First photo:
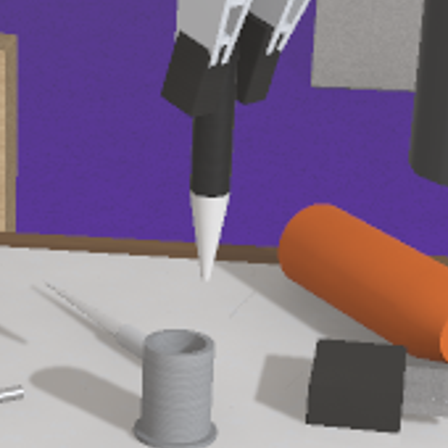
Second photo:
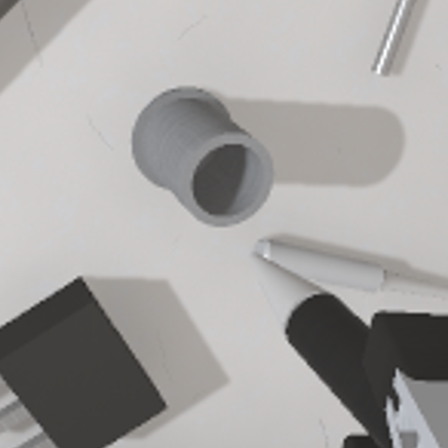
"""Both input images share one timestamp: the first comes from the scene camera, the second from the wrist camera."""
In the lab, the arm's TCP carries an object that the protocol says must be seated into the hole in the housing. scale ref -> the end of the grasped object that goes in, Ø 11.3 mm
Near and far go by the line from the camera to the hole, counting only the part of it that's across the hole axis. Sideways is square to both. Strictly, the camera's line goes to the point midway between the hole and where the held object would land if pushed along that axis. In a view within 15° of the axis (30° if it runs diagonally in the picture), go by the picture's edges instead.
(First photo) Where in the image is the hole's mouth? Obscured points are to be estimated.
[179, 342]

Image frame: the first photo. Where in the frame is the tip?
[205, 279]

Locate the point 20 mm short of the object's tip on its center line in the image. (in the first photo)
[208, 213]

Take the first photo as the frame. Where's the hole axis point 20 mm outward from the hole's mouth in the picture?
[182, 277]

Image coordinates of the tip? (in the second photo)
[253, 257]

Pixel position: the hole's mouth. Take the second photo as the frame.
[228, 180]

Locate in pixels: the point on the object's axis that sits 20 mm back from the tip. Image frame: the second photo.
[298, 304]

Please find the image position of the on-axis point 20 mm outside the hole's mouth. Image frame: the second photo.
[267, 216]

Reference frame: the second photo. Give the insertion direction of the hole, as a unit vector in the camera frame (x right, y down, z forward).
[-0.26, -0.28, 0.92]

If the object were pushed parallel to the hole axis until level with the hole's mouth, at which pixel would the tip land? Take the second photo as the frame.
[221, 224]

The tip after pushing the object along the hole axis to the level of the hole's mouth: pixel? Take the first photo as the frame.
[202, 334]

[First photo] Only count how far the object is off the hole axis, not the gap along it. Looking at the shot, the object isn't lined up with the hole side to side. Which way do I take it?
Left

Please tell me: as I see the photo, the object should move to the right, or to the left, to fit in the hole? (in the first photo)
To the left

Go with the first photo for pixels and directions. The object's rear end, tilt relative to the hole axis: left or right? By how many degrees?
0°

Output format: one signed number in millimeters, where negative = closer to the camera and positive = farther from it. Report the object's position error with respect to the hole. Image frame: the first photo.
7.1
